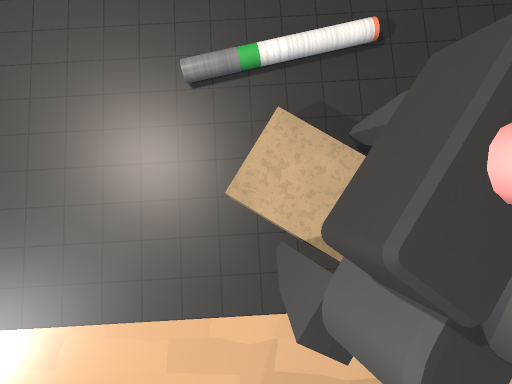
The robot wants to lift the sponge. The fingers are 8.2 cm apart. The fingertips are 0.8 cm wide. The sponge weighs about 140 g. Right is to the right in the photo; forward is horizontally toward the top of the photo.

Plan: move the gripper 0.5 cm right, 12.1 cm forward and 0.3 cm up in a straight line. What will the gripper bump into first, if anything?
The sponge
